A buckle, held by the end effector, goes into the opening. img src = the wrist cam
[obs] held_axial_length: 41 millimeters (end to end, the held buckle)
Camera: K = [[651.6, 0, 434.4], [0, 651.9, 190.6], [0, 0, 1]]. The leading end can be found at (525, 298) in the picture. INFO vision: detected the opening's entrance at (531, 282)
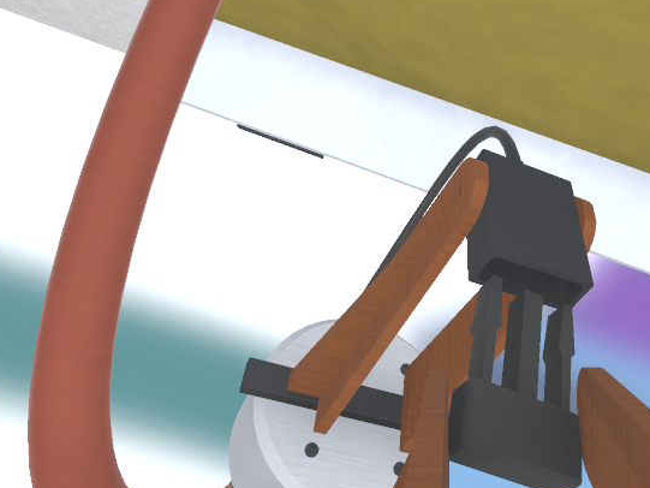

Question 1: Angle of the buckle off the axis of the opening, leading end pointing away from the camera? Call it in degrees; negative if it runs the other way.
-5
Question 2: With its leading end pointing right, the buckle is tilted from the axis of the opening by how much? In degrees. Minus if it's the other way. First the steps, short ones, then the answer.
Leading end at (525, 298)
30 mm back along its center line: (516, 419)
If it were straight, that would be at (539, 413)
The difference has a component of 24.1 px left
At about 4.83 px/mm, that's 24.1 / 4.83 = 5.0 mm
Its tail end leans asin(5.0 / 30) = 10° that way, so its leading end points right
=> 10
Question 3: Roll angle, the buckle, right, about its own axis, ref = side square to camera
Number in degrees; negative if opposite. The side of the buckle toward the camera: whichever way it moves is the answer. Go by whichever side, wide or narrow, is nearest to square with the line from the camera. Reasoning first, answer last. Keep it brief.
Across its leading end, its midline runs from (486, 282) to (564, 313)
Square to the camera, that would run from (481, 293) to (571, 302)
So it's rolled about 29° right
=> 29
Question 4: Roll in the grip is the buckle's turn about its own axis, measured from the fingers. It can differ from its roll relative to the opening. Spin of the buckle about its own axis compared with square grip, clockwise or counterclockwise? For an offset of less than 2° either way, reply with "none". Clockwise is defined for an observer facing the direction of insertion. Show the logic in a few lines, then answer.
Across its leading end, its midline runs from (486, 282) to (564, 313)
Square in the fingers, that would run from (481, 293) to (571, 303)
So it's rolled about 27° clockwise
=> clockwise
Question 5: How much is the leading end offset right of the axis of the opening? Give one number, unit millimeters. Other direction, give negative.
-1.7
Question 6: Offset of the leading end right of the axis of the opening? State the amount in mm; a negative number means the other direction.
-1.7
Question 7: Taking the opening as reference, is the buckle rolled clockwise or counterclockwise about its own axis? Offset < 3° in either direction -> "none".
none
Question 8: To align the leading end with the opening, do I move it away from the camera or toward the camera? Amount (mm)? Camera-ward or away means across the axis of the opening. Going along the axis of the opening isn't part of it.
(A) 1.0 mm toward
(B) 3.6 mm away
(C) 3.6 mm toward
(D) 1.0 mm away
C
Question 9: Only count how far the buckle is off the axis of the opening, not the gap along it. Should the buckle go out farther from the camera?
No
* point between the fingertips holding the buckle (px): (512, 407)
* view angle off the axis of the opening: 50°
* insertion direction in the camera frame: [0.01, -0.67, 0.74]
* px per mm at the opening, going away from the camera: 2.7
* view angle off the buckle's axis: 57°
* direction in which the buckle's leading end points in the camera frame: [0.16, -0.74, 0.66]
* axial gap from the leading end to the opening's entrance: 1.7 mm
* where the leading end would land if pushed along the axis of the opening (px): (525, 292)
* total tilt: 11°
